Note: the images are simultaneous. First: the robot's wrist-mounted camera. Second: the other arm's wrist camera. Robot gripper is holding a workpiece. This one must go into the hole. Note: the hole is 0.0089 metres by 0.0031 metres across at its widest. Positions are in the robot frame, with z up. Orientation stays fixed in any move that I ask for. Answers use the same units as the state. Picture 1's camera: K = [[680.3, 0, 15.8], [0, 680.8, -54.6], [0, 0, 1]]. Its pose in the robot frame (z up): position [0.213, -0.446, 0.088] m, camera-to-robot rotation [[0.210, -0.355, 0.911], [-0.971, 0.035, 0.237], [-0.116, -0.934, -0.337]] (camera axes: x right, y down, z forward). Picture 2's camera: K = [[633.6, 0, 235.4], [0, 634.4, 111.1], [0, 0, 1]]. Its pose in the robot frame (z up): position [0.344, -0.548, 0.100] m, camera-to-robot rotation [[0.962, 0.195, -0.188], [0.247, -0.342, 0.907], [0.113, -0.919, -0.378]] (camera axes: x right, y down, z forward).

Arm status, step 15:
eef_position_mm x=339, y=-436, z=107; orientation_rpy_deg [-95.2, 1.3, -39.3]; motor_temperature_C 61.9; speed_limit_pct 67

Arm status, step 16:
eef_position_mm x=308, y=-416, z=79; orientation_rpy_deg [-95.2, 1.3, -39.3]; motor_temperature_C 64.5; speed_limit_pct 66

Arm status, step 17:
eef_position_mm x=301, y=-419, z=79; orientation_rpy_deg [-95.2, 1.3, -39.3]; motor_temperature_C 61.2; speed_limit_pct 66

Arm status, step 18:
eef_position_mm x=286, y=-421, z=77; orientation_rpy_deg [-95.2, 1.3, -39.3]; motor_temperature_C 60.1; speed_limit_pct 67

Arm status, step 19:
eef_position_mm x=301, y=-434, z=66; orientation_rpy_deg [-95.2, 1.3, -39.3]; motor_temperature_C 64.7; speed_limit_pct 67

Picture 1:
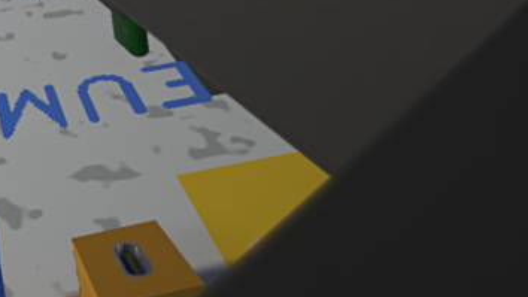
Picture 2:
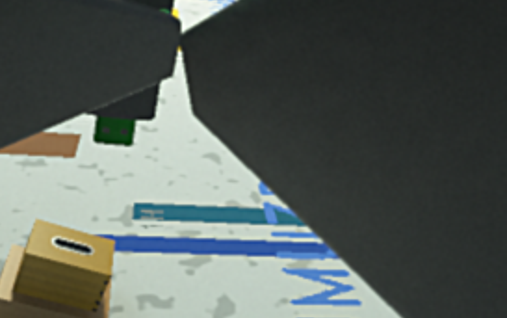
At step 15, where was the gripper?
x=339, y=-436, z=107
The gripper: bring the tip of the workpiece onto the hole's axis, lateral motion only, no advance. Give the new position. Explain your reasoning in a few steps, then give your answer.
Now at x=301, y=-434, z=66
Move by x=-1, y=4, z=0
x: 301 - 1 = 300
y: -434 + 4 = -430
z: 66 + 0 = 66
Answer: x=300, y=-430, z=66
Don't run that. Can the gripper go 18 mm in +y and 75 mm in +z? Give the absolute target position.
x=301, y=-416, z=141
